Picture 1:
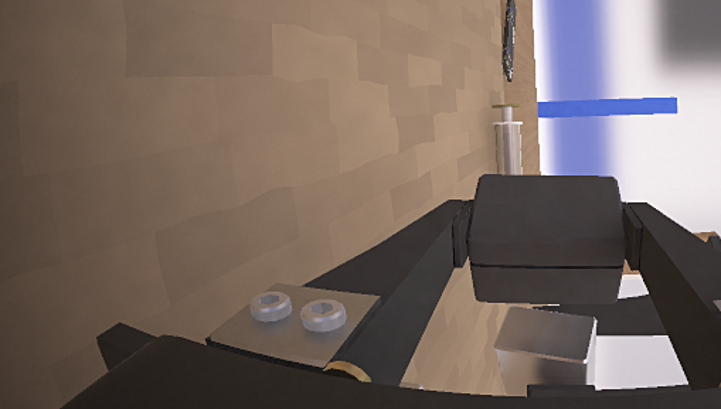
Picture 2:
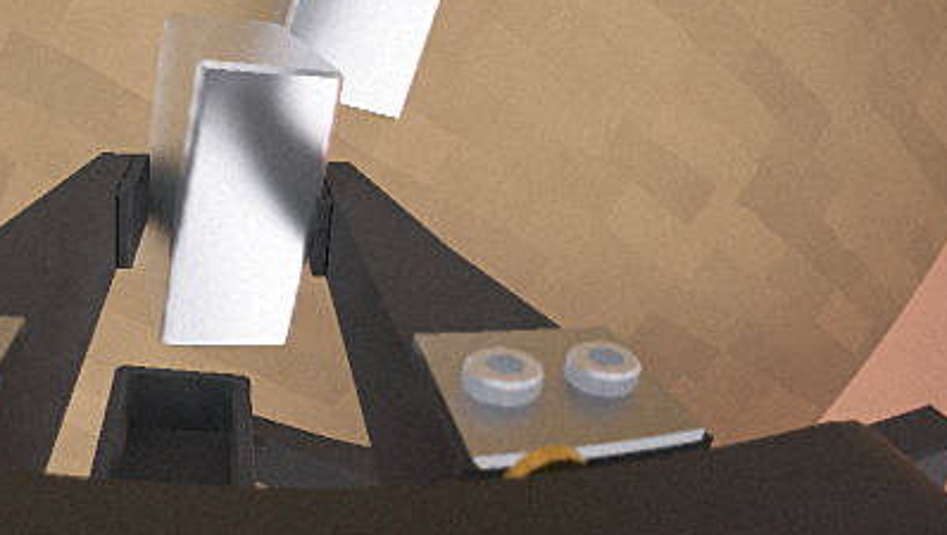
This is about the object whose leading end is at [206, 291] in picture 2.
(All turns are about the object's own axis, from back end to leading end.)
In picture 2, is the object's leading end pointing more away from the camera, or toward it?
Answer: Away

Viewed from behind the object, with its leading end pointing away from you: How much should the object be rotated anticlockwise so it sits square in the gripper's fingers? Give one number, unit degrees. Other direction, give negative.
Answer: -13

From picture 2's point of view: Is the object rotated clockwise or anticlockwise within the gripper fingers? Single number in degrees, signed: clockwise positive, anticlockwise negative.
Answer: -13
